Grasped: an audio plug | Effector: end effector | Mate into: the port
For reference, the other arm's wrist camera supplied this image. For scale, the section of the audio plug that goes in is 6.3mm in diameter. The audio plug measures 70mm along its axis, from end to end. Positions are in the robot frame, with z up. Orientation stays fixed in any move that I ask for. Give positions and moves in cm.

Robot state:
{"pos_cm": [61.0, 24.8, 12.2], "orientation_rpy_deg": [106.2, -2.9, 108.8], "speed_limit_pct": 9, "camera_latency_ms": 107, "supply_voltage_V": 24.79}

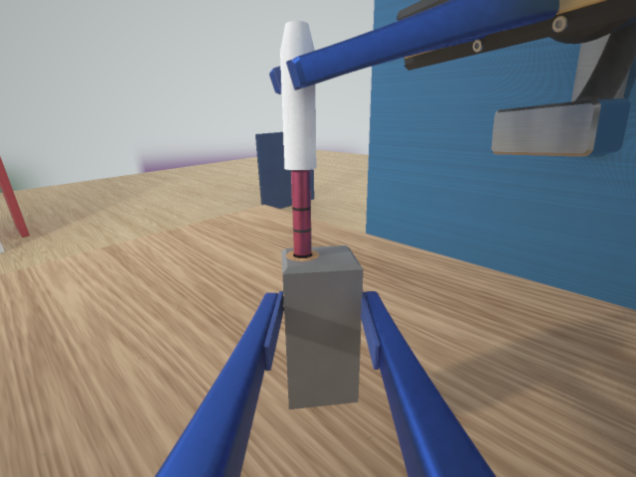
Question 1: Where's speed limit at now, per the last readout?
9%

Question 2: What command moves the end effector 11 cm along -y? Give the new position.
[61.0, 13.8, 12.2]
